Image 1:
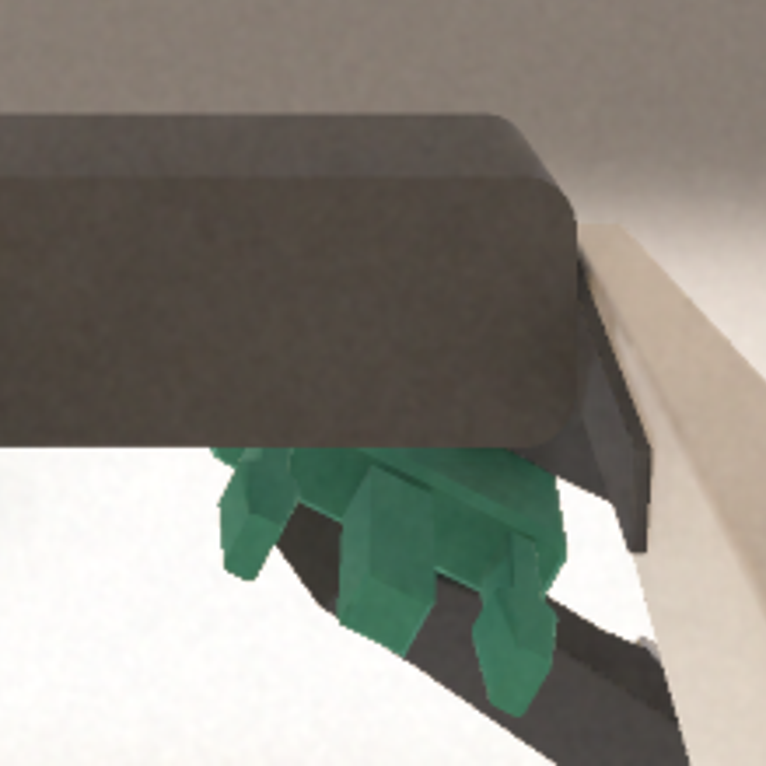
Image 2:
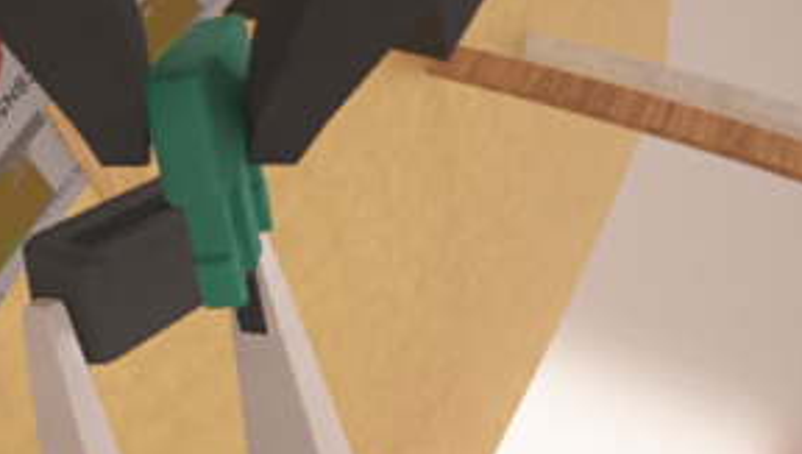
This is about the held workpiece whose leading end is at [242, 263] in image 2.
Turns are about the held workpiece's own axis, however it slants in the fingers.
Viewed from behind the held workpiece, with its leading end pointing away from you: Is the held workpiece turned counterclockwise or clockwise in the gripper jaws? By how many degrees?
Clockwise, 13°

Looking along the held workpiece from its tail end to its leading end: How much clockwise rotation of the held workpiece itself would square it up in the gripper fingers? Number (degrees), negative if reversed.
-13

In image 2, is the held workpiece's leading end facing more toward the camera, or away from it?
Away

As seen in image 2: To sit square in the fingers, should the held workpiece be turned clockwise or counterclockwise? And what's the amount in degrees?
Counterclockwise, 13°

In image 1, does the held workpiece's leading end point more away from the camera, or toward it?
Toward
